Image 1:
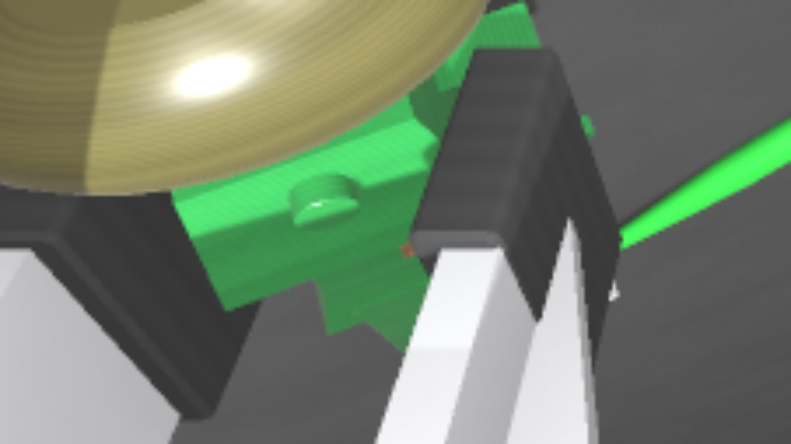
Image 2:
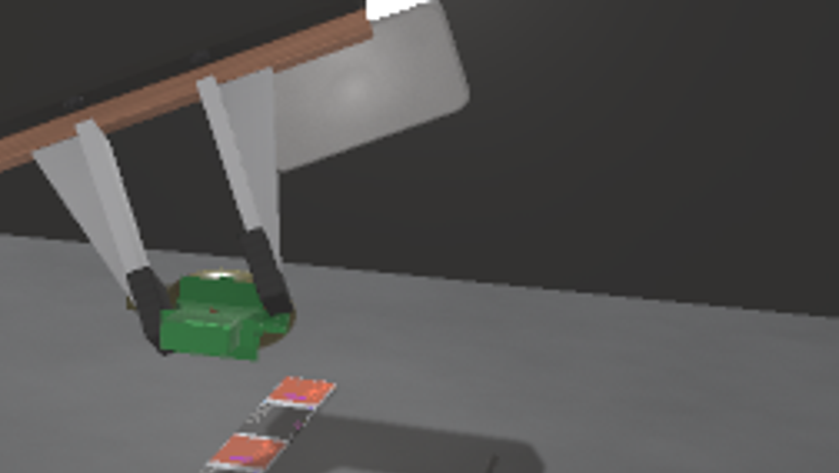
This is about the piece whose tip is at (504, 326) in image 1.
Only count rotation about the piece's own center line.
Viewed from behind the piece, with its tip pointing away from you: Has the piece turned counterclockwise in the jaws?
yes

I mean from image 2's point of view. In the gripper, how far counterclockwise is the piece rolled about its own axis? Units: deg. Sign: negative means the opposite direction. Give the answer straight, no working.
-25

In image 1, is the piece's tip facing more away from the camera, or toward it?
away
